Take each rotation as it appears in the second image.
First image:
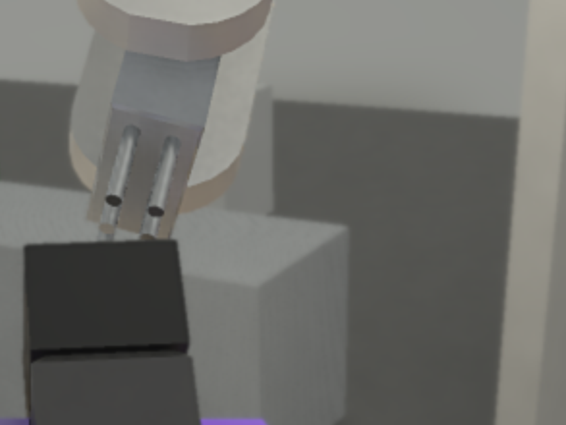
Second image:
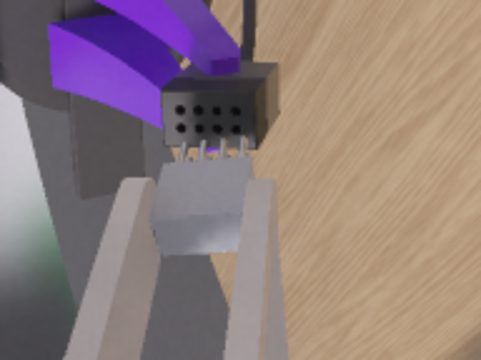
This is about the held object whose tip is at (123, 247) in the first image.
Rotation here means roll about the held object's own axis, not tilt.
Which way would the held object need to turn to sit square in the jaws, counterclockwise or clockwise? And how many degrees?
clockwise, 6 deg
